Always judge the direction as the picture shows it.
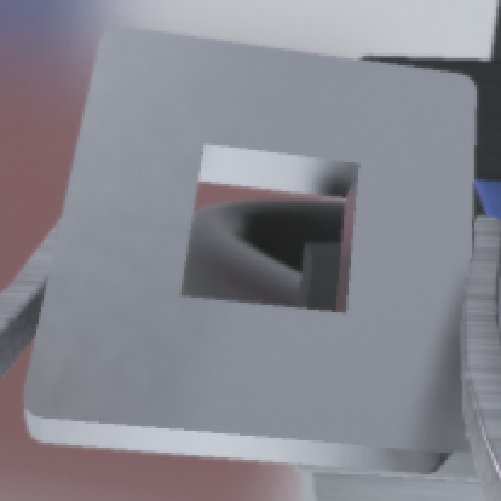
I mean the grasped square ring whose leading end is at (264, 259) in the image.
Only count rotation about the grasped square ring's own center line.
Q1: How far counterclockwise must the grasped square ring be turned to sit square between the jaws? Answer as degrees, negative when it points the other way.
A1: -2

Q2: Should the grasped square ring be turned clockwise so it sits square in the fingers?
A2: Yes
